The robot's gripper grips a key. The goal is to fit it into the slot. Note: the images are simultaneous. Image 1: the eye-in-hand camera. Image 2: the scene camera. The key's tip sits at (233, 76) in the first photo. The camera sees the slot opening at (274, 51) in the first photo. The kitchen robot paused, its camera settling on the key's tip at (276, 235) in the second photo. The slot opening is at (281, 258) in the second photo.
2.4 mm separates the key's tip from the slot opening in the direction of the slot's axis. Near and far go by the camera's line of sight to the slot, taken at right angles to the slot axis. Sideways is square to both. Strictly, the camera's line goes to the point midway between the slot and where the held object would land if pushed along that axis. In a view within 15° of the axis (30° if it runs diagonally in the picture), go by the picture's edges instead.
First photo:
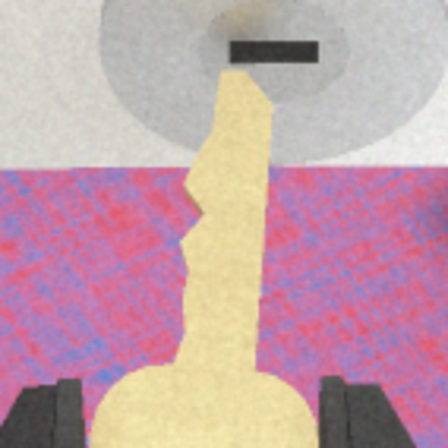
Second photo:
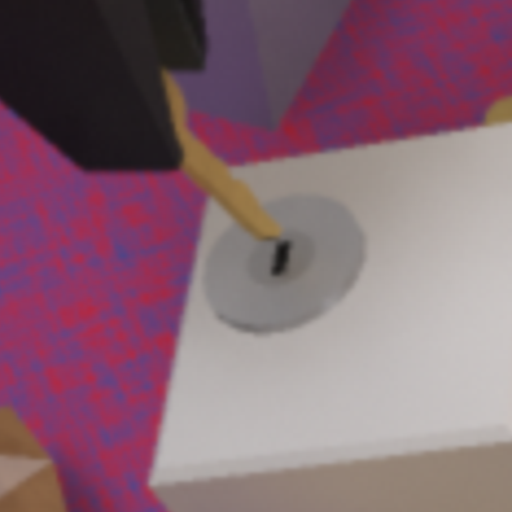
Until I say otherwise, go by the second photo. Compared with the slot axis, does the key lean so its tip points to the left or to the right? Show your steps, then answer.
Tip at (276, 235)
20 mm back along its center line: (200, 161)
If it were straight, that would be at (229, 158)
The difference has a component of 27.3 px to the left
At about 5.84 px/mm, that's 27.3 / 5.84 = 4.7 mm
Its tail end leans asin(4.7 / 20) = 14° that way, so its tip points to the right
=> Right
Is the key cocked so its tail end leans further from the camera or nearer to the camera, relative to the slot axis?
Further
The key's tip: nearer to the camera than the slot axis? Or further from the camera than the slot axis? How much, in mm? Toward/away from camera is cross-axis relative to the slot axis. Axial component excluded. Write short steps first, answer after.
The second photo: tip at (276, 235), slot at (281, 258)
The first photo: tip at (233, 76), slot at (274, 51)
Let g be the gap along the axis, d the offset away from the second photo's camera, and s the offset to the right in the second photo
s ≈ 1.4 mm
In the second photo it looks 4.0 mm out along the axis: 0.74 g + 0.67 d = 4.0
In the first photo it looks -3.5 mm across the axis (right is positive): -0.86 d - 0.51 s = -3.5
Solving: g = 2.5 mm, d = 3.2 mm
=> 3.2 mm further
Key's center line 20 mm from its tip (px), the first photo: (216, 297)
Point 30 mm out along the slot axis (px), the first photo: (275, 335)
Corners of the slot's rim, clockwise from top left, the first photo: (228, 41), (319, 40), (319, 62), (229, 63)
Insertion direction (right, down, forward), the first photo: [0.02, -0.75, 0.66]
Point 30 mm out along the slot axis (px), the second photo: (210, 141)
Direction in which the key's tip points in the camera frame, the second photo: [0.52, 0.53, 0.67]
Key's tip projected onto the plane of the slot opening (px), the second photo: (281, 243)
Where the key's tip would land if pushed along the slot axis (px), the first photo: (233, 55)
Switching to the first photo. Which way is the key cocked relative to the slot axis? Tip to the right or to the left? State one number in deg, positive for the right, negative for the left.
4
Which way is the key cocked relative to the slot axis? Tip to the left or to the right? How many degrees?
4° right
